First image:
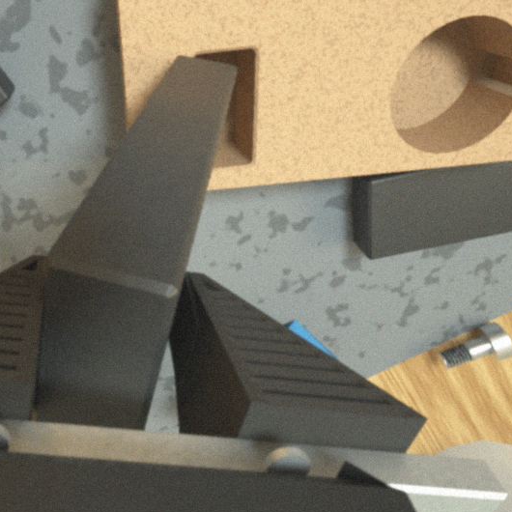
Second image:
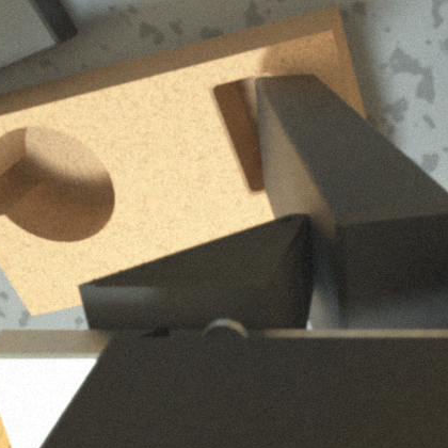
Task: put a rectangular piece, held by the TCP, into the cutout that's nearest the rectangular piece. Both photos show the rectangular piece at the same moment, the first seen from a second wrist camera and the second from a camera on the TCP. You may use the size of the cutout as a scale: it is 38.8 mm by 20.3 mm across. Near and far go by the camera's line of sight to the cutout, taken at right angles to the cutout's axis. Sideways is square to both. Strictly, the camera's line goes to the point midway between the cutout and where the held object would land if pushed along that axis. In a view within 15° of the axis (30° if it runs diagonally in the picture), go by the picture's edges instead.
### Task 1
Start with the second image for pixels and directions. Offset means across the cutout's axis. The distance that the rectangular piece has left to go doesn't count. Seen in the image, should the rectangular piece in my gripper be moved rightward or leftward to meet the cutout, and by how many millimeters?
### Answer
Leftward, 8.9 mm
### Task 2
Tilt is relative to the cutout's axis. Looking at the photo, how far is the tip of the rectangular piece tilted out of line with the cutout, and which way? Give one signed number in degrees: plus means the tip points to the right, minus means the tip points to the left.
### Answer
-10.7°
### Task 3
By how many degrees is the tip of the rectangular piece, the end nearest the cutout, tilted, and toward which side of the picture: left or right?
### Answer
10.7° to the left
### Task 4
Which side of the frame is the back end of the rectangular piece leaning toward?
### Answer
Right
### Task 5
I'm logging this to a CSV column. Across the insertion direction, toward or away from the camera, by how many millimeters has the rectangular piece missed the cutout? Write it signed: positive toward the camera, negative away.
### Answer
6.2
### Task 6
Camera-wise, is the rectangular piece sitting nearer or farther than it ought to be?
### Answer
nearer
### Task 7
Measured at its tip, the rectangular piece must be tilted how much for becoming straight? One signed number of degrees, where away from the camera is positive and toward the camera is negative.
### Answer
-10.9°
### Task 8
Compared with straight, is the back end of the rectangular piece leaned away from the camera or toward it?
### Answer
Toward the camera
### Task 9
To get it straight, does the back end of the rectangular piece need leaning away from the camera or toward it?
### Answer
Away from the camera
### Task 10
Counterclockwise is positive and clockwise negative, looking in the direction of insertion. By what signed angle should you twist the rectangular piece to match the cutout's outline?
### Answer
+13.7°
